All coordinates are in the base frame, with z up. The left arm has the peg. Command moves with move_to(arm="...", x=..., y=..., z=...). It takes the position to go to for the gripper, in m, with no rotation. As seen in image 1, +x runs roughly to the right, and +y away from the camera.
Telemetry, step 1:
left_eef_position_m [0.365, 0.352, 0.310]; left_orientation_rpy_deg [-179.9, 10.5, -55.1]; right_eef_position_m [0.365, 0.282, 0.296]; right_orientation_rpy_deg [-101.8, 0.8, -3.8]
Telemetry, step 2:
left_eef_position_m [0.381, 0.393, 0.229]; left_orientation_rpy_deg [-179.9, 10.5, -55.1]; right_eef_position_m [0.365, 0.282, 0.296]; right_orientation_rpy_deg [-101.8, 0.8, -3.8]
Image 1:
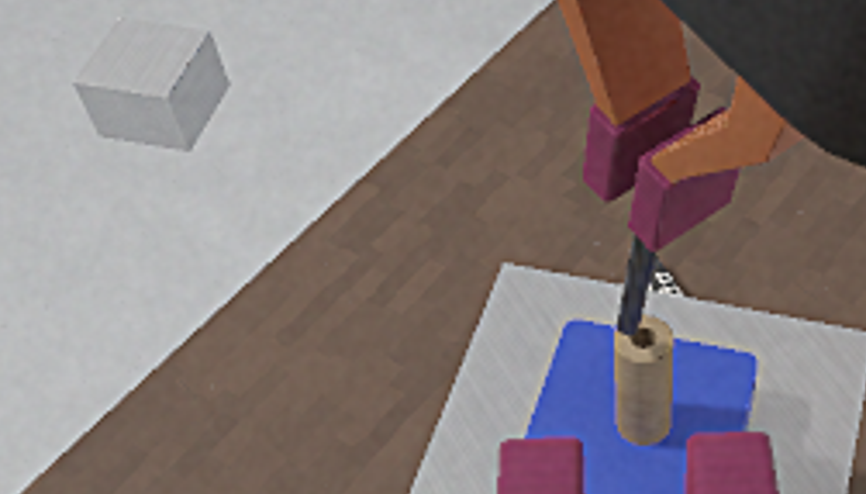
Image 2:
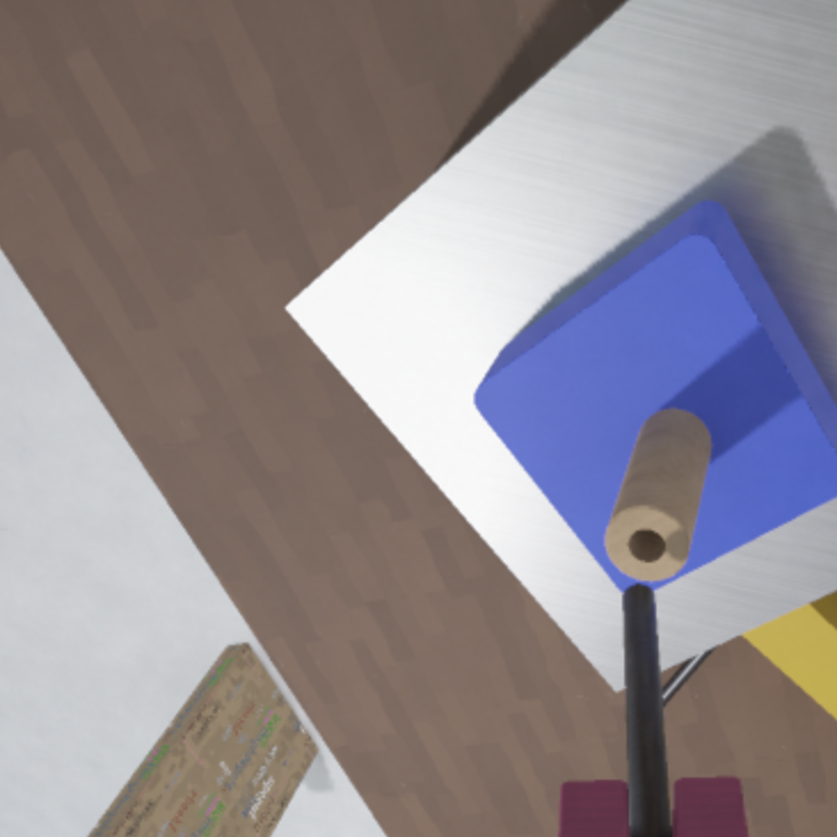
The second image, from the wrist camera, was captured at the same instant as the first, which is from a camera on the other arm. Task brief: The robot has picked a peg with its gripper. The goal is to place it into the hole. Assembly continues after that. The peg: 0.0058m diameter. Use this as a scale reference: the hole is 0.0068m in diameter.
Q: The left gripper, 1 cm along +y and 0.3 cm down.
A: move_to(arm="left", x=0.381, y=0.403, z=0.226)

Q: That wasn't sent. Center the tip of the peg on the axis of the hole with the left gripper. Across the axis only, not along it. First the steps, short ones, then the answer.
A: Now at [0.381, 0.393, 0.229]
Move by [0.004, 0.003, 0.000]
x: 0.381 + 0.004 = 0.385
y: 0.393 + 0.003 = 0.396
z: 0.229 + 0.000 = 0.229
=> move_to(arm="left", x=0.385, y=0.396, z=0.229)

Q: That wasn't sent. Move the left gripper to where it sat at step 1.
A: move_to(arm="left", x=0.365, y=0.352, z=0.310)

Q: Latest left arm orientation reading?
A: [-179.9, 10.5, -55.1]
